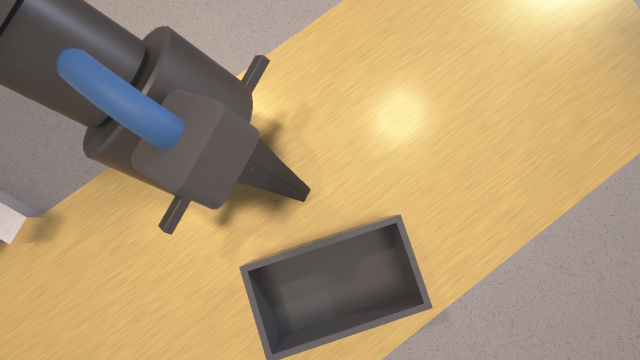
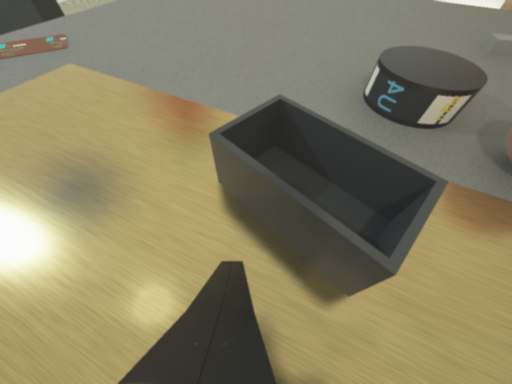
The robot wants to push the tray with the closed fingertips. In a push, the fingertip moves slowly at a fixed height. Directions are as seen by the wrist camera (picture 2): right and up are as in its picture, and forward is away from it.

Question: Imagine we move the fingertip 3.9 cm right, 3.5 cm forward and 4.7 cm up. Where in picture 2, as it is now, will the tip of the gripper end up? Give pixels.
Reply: [296, 177]

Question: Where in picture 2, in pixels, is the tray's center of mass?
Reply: [307, 186]

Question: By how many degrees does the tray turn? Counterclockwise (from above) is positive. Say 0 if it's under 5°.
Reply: -24
